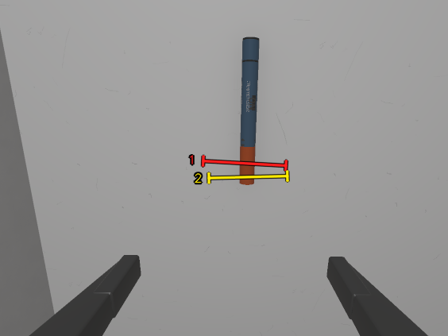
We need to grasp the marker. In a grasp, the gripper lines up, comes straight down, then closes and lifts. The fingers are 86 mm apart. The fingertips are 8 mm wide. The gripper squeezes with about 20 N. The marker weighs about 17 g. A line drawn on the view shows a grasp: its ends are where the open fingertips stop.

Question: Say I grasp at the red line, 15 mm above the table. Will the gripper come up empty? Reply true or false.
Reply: true
